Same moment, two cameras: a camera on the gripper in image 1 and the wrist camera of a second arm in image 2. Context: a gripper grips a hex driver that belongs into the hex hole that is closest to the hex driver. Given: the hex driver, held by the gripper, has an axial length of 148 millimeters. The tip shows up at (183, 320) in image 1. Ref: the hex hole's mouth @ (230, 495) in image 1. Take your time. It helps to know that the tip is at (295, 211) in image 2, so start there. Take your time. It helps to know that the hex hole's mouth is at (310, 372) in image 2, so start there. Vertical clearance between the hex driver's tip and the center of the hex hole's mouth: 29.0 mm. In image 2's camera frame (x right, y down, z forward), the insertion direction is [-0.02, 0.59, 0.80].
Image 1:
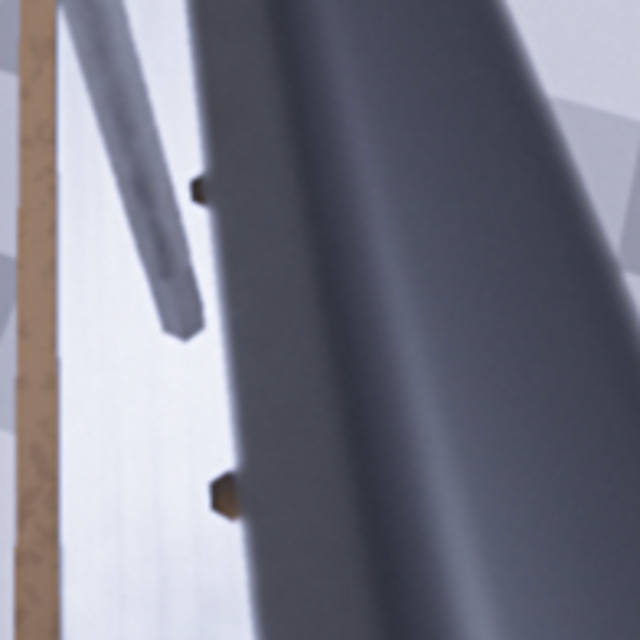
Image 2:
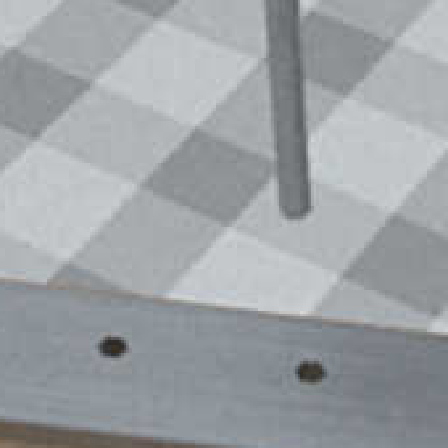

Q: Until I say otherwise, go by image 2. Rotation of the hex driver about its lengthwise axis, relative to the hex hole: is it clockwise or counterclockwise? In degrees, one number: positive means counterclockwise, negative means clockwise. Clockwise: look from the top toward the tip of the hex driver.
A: +3
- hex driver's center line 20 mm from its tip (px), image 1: (143, 179)
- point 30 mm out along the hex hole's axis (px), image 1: (183, 360)
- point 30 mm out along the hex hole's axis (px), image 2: (322, 210)
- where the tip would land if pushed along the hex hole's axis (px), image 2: (286, 368)
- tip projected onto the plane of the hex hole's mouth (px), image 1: (229, 453)
